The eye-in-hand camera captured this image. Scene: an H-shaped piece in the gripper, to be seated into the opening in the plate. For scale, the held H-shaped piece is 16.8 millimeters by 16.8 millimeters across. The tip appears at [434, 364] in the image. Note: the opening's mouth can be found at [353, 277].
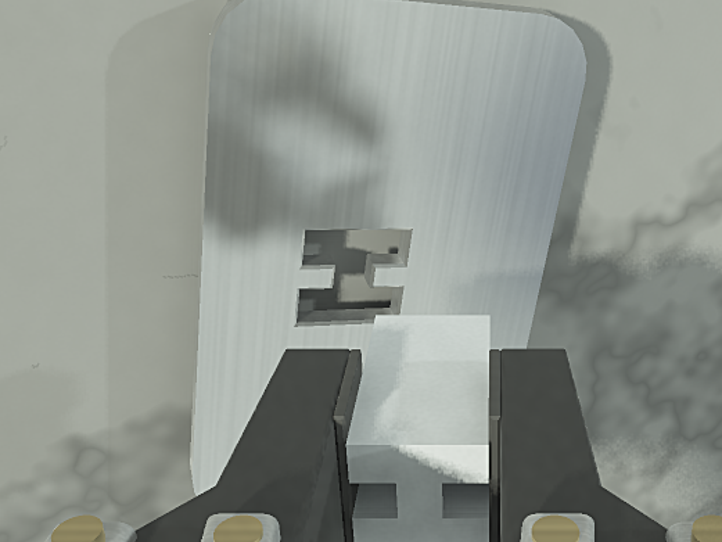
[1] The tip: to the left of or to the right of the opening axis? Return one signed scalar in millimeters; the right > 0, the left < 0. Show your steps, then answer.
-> Tip at [434, 364], opening at [353, 277]
Gap along the axis ≈ 26.8 mm
Pushed straight in, it lands at [387, 278]
Its miss has a component of 30.3 px to the right
Scale that way ≈ 5.85 px/mm
Offset = 30.3 / 5.85 = 5.2 mm
Answer: 5.2
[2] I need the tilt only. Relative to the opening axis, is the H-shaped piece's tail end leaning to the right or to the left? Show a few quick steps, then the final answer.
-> Tip at [434, 364]
30 mm back along its center line: [420, 497]
If it were straight, that would be at [507, 497]
The difference has a component of 77.1 px to the left
At about 8.19 px/mm, that's 77.1 / 8.19 = 9.4 mm
Its tail end leans asin(9.4 / 30) = 18° that way, so its tip points to the right
Answer: Left
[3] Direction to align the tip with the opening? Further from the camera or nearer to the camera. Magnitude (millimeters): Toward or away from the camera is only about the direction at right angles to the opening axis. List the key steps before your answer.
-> Tip at [434, 364], opening at [353, 277]
Gap along the axis ≈ 26.8 mm
Pushed straight in, it lands at [387, 278]
Its miss has a component of 16.3 px further from the camera
Scale that way ≈ 4.87 px/mm
Offset = 16.3 / 4.87 = 3.3 mm
Answer: 3.3 mm nearer
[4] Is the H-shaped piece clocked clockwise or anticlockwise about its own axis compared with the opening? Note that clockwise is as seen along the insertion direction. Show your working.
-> Across its tip, its midline runs from [378, 364] to [490, 364]
Matched to the opening, that would run from [379, 356] to [489, 372]
So it's rolled about 10° anticlockwise
Answer: Anticlockwise
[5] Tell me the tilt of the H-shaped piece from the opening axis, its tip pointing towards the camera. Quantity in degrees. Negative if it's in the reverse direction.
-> -11
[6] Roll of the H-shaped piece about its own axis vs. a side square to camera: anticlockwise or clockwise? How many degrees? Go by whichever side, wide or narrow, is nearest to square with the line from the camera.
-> 7° anticlockwise
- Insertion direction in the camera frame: [-0.36, -0.46, 0.81]
